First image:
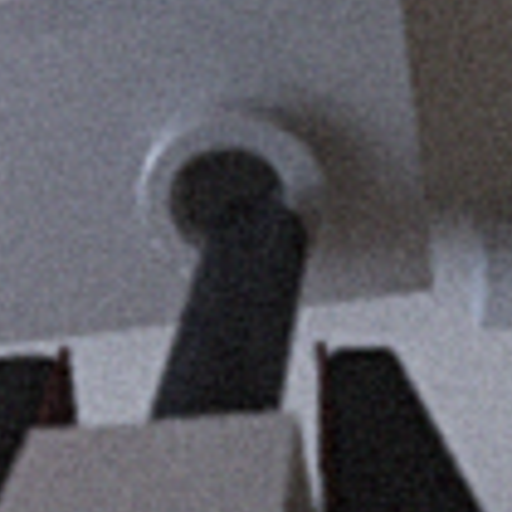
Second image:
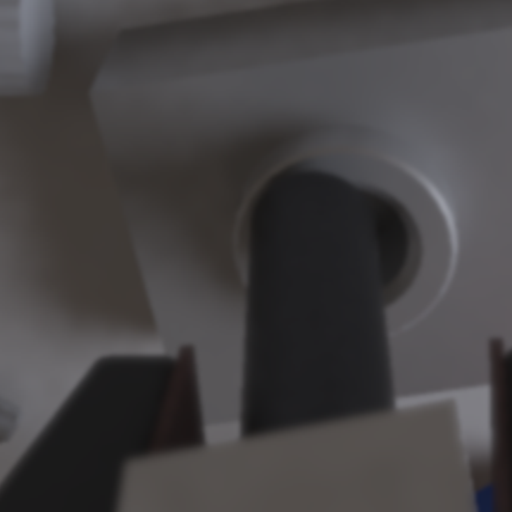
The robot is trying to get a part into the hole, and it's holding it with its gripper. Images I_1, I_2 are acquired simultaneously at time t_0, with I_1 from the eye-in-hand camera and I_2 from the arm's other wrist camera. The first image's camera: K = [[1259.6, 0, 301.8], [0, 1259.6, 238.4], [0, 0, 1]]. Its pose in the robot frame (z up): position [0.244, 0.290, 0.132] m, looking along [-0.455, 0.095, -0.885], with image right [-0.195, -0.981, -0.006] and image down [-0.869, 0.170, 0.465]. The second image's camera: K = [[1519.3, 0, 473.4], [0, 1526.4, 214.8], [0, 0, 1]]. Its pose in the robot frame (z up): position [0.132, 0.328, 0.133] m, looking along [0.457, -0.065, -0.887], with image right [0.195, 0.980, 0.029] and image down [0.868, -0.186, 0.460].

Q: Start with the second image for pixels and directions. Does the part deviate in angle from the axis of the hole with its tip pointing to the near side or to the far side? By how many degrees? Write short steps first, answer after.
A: If it were straight, the part would be seen about 28° from end-on
It's seen about 27° from end-on
Its back end leans 28 - 27 = 1° to the near side, so its tip points to the far side
Final answer: 1 deg to the far side
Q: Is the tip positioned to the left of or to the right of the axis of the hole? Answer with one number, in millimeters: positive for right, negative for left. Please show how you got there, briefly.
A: Tip at [312, 227], hole at [345, 250]
Gap along the axis ≈ 2.1 mm
Pushed straight in, it lands at [314, 216]
Its miss has a component of 34.5 px left
Scale that way ≈ 11.94 px/mm
Offset = 34.5 / 11.94 = 2.9 mm
Final answer: -2.9
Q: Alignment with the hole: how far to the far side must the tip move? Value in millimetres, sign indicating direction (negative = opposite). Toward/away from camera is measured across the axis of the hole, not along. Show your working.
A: The second image: tip at [312, 227], hole at [345, 250]
The first image: tip at [258, 242], hole at [234, 203]
Let g be the gap along the axis, d the offset away from the second image's camera, and s the offset to the right in the second image
s ≈ -2.9 mm
In the second image it looks -1.6 mm out along the axis: 0.48 g + 0.88 d + 0.02 s = -1.6
In the first image it looks 3.6 mm out along the axis: 0.44 g - 0.9 d - 0.01 s = 3.6
Solving: g = 2.1 mm, d = -2.9 mm
Final answer: +2.9
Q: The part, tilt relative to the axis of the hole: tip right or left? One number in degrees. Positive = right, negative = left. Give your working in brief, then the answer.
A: Tip at [312, 227]
30 mm back along its center line: [319, 439]
If it were straight, that would be at [282, 445]
The difference has a component of 36.3 px right
At about 15.48 px/mm, that's 36.3 / 15.48 = 2.3 mm
Its back end leans asin(2.3 / 30) = 4° that way, so its tip points left
Final answer: -4
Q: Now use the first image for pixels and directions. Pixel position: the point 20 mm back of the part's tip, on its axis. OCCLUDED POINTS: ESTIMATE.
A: [231, 353]
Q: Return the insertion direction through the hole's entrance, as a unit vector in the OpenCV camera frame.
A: [0.01, -0.46, 0.89]
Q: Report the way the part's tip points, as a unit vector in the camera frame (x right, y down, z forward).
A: [0.09, -0.47, 0.88]
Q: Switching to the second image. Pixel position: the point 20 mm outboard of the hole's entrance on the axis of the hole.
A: [332, 382]
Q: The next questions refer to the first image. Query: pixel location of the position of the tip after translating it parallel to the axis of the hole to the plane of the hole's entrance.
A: [259, 232]
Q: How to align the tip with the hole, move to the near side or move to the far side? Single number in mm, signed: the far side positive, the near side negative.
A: -3.0
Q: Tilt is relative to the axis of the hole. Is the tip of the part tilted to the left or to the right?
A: The tip is tilted to the right.
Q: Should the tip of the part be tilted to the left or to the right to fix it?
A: The tip should be tilted to the left.
